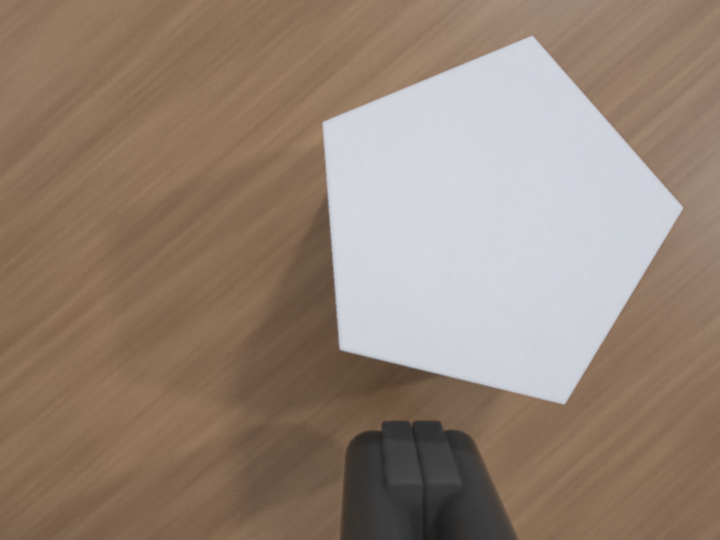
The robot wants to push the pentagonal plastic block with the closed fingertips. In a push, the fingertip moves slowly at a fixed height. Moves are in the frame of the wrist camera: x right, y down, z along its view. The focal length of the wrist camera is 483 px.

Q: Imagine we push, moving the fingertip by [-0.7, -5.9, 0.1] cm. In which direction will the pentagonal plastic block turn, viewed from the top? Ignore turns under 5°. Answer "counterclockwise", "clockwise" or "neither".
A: clockwise

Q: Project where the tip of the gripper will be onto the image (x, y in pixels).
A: [378, 194]

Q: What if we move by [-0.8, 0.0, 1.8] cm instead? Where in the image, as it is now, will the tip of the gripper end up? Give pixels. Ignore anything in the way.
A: [374, 430]

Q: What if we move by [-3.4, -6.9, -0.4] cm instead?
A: [255, 143]
